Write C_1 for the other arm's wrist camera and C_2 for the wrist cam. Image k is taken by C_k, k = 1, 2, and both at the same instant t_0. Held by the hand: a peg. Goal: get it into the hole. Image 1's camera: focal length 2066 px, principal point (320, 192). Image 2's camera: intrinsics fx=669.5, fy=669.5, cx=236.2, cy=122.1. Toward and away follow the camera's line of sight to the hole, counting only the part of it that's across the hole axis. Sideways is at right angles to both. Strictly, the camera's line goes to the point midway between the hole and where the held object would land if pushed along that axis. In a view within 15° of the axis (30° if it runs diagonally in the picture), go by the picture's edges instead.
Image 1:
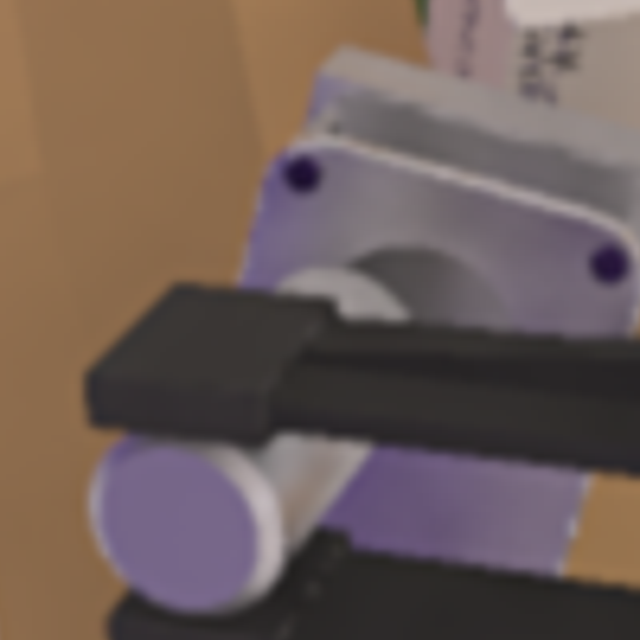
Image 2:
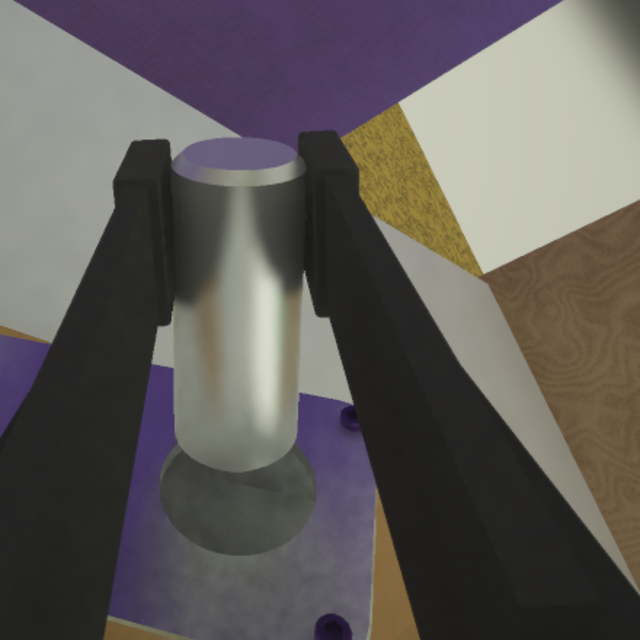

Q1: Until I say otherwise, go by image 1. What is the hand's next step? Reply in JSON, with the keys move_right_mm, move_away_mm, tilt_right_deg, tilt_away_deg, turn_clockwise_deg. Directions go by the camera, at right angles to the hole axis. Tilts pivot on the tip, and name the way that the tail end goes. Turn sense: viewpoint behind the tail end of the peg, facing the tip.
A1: {"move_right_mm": 8.4, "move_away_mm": -4.9, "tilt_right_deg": 5, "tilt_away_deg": -4, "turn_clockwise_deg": 0}
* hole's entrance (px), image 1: (412, 344)
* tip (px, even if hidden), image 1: (341, 344)
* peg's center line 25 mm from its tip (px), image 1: (278, 416)
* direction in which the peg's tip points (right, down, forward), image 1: [0.33, -0.30, 0.90]
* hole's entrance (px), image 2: (238, 480)
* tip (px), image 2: (235, 433)
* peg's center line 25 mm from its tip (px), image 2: (237, 319)
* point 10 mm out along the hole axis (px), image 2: (239, 438)
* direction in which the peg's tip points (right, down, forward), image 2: [-0.01, 0.97, 0.25]
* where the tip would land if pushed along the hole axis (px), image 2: (235, 438)
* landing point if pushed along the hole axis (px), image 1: (343, 341)

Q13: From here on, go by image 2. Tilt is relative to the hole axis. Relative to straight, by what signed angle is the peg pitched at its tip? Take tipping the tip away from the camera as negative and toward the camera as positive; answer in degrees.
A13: +6°
